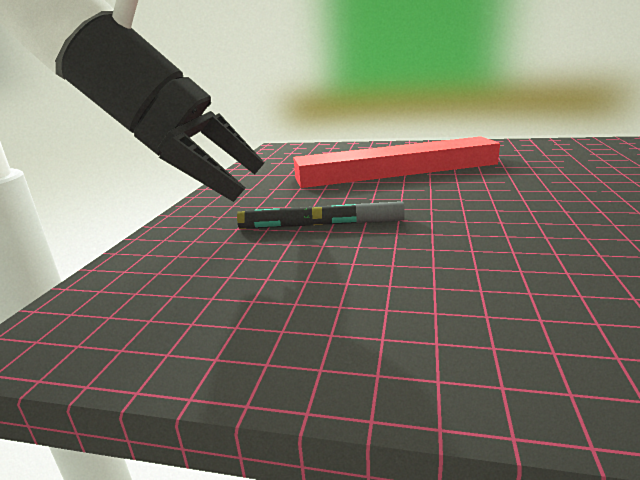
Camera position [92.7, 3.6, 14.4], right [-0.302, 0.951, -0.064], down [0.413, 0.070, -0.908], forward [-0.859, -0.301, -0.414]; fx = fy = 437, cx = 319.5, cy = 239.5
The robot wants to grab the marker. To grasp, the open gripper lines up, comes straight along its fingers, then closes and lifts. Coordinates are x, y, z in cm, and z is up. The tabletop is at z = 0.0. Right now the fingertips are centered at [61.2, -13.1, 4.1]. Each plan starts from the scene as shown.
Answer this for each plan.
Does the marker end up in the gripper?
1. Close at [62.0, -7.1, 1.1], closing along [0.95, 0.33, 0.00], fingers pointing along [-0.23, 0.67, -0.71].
Yes.
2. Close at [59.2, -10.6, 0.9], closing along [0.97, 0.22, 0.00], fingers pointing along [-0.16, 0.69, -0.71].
Yes.
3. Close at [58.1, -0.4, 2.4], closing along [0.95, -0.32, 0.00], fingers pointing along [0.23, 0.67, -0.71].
No.
